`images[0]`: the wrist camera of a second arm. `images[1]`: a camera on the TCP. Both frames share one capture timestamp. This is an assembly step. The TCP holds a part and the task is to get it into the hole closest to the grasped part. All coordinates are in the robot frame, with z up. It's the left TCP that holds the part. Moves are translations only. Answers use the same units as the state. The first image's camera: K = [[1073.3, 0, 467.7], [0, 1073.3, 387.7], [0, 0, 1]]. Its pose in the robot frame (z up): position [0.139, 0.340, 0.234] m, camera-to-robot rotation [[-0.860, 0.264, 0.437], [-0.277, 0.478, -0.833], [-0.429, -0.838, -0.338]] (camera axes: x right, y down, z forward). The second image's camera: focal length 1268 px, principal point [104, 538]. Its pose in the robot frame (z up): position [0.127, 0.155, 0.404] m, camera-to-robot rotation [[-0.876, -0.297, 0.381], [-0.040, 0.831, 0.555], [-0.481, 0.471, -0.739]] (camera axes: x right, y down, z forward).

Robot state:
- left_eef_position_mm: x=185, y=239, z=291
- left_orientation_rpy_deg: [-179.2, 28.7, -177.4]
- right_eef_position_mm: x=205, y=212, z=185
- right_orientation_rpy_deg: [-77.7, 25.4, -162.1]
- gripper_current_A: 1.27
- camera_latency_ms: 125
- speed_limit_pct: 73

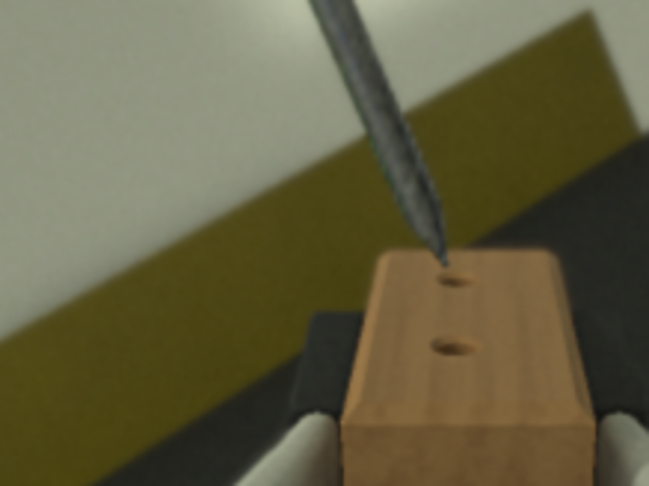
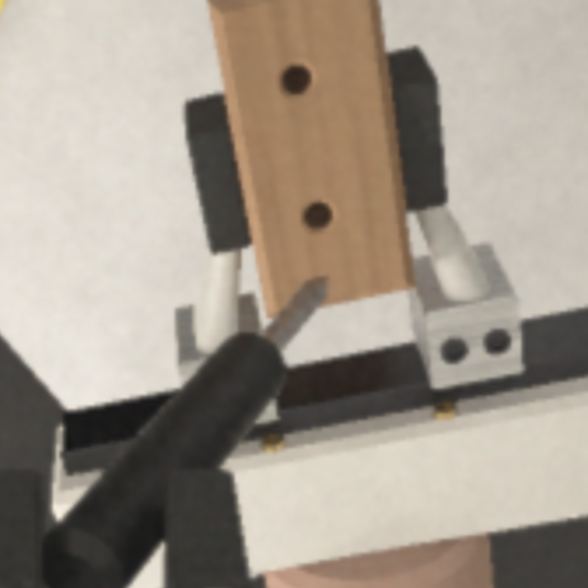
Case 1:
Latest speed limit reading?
73%
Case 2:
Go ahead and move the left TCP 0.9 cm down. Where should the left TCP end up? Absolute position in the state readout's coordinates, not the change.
x=185, y=239, z=282
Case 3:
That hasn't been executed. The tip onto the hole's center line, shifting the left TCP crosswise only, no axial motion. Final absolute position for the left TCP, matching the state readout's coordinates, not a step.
x=186, y=232, z=291
